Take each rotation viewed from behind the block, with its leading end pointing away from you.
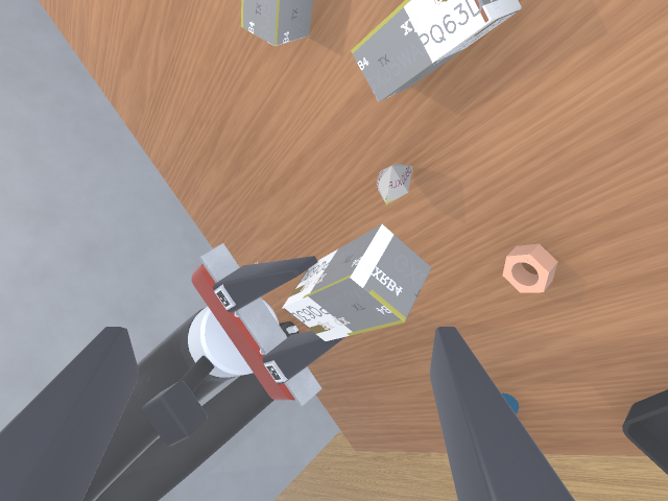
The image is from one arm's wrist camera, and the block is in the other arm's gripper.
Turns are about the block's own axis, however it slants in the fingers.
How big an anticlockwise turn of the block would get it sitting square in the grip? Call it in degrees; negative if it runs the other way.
19
